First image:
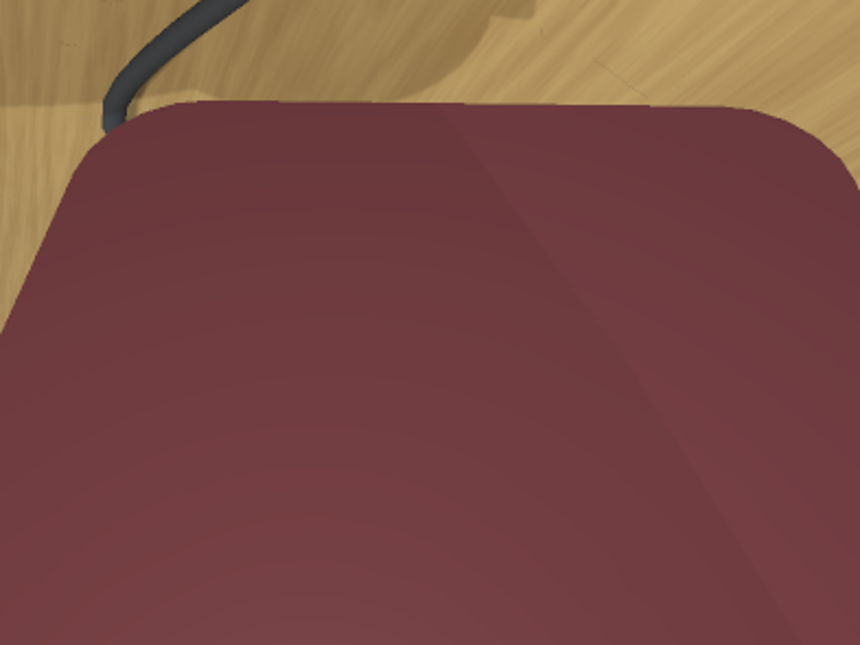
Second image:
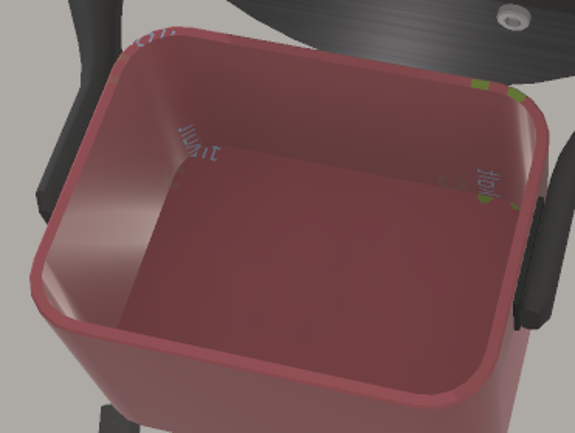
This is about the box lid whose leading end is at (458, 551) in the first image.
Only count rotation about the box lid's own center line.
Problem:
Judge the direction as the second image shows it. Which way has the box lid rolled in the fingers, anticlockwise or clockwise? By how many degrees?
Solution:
0°
